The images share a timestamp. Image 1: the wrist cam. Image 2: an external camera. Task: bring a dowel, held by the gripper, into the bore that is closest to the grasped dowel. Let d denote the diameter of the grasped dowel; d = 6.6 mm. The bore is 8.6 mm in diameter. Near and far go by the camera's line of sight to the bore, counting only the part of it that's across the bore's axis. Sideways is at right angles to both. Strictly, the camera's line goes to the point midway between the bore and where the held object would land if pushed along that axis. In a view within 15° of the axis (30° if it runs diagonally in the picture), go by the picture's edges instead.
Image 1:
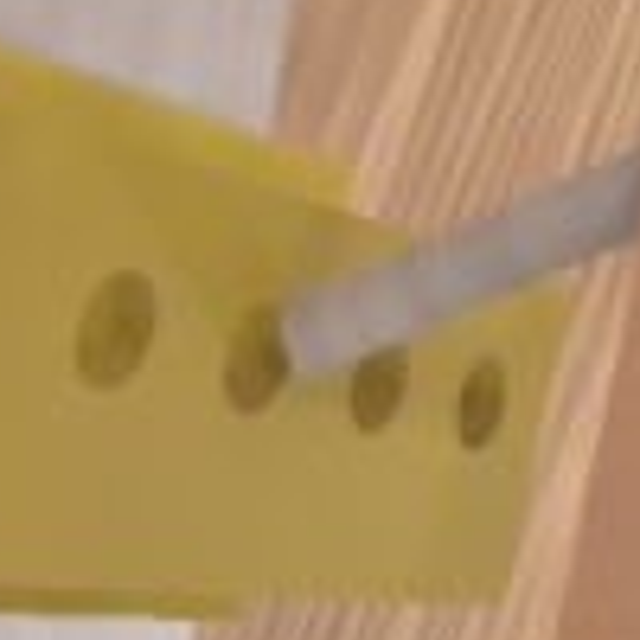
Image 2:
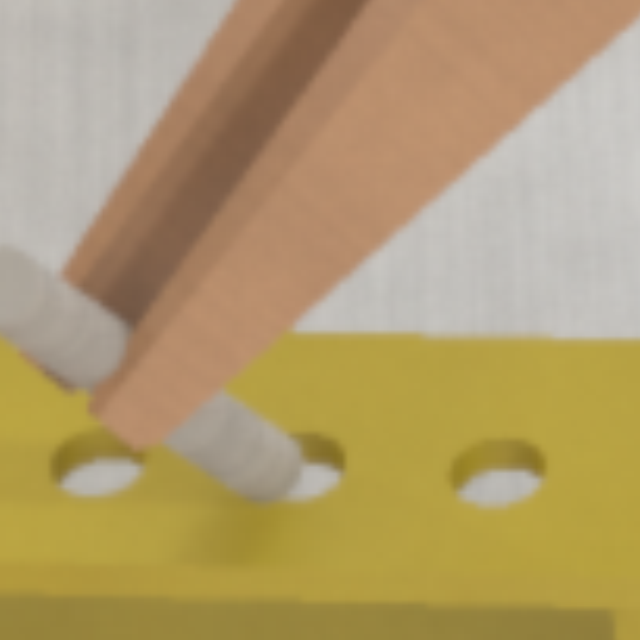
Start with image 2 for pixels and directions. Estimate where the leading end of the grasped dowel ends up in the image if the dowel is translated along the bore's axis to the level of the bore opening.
(270, 482)
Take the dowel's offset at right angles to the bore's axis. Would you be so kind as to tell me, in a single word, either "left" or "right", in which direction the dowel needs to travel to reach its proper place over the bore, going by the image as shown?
right
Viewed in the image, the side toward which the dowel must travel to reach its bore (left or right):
Right
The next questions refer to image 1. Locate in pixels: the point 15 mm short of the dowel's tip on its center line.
(466, 266)
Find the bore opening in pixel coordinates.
(259, 358)
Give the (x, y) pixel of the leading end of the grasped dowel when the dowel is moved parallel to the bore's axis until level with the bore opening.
(281, 333)
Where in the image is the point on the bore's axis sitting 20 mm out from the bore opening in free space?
(467, 403)
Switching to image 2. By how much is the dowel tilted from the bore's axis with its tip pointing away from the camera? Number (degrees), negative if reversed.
29
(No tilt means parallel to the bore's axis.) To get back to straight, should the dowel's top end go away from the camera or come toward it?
Away
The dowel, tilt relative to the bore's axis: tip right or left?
right
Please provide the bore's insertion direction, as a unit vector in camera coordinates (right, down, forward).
[-0.02, 0.77, 0.64]
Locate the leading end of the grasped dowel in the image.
(267, 467)
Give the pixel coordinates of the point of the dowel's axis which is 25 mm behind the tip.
(170, 401)
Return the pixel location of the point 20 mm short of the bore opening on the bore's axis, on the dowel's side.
(270, 306)
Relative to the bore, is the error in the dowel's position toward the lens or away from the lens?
Toward the lens
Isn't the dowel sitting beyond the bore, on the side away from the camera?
No
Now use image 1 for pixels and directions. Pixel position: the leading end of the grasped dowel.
(300, 337)
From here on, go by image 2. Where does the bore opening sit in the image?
(297, 466)
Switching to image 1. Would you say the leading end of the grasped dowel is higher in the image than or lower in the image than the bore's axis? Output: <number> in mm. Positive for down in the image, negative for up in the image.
-2.2
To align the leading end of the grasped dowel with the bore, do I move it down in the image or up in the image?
down
